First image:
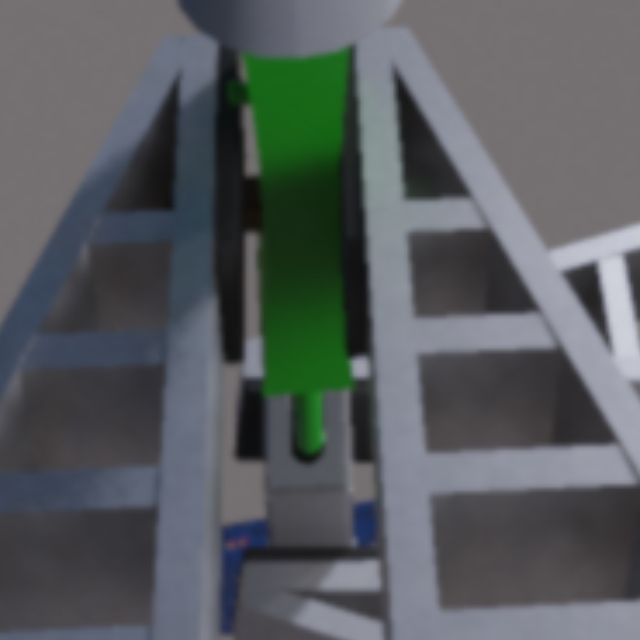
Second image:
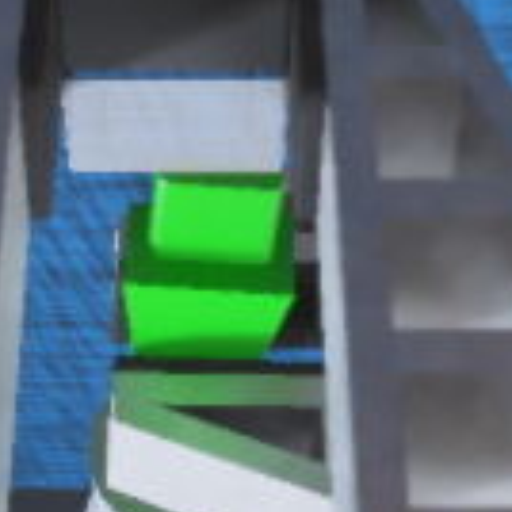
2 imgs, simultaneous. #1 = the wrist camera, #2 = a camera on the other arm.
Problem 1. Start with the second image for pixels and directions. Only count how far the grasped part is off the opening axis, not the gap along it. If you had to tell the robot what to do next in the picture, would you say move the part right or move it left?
I'd say move it left.

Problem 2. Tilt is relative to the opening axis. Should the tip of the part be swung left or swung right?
It should be swung left.
